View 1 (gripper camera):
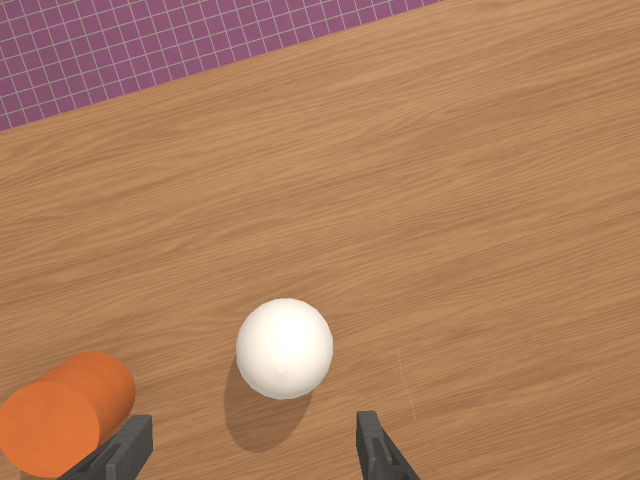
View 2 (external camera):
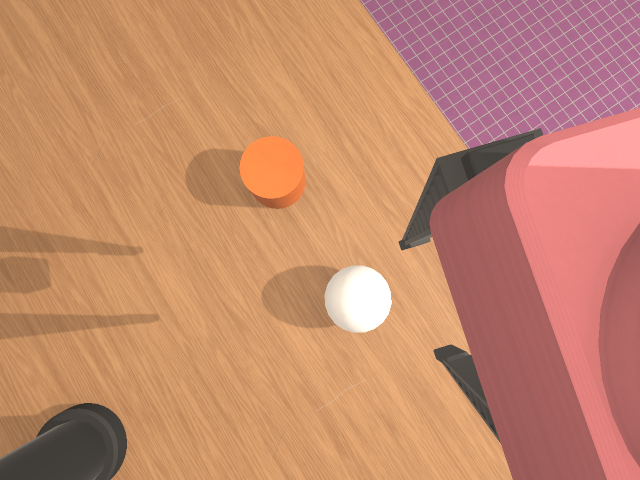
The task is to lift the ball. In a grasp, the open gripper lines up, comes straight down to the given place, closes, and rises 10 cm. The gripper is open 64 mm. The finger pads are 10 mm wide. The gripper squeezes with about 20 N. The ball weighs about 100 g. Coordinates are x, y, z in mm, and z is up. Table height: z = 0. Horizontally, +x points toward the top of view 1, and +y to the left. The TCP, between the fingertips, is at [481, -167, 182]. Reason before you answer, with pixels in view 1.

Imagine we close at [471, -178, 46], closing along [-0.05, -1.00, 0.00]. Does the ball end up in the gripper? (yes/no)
Open fingertips: [251, 325] and [345, 329]
Their height above the table: 46 mm
Way in: a finger hits the ball at [248, 338].
Answer: no
